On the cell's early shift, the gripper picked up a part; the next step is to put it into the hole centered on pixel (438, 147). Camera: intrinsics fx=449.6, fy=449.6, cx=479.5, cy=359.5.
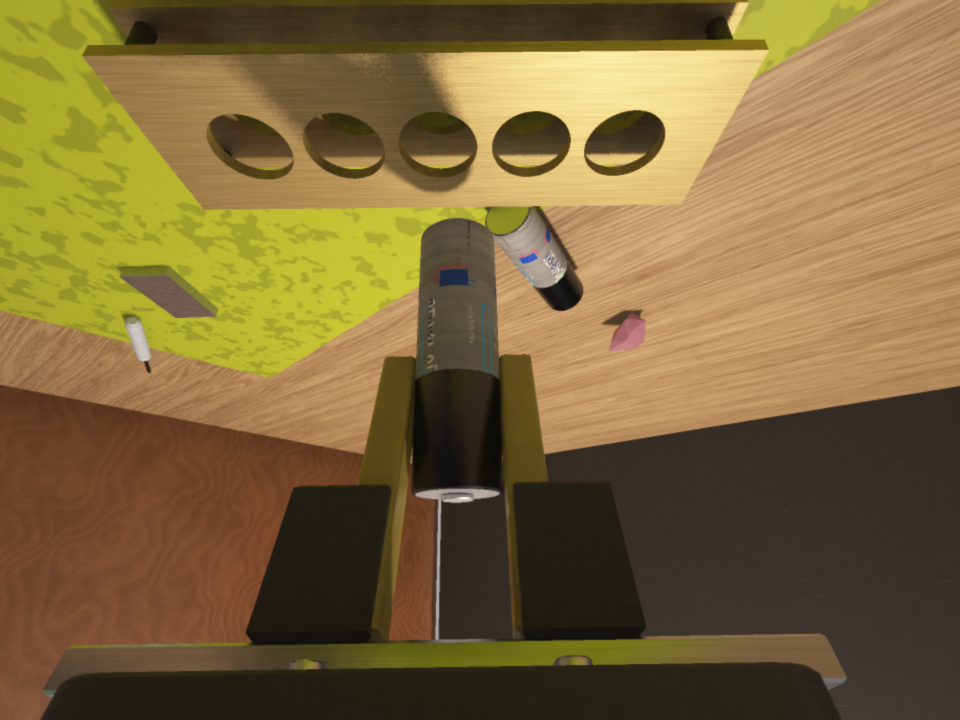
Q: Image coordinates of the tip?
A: (457, 242)
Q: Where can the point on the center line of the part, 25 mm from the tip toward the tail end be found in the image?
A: (457, 318)
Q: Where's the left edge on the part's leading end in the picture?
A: (421, 240)
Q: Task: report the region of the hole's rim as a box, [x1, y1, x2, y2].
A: [398, 112, 477, 177]
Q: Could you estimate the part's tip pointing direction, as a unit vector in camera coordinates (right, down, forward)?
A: [-0.02, -0.92, 0.40]
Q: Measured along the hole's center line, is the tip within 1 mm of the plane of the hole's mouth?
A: no
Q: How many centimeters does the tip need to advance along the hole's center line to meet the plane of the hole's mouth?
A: 2.22 cm
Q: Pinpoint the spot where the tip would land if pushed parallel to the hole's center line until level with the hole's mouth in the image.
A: (458, 183)
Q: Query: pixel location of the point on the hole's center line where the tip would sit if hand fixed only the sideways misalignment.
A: (436, 209)
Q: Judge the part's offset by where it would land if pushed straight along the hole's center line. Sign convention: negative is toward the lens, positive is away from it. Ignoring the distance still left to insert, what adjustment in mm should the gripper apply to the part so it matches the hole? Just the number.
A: -12.8
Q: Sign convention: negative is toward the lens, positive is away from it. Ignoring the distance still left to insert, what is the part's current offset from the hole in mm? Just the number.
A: 12.8
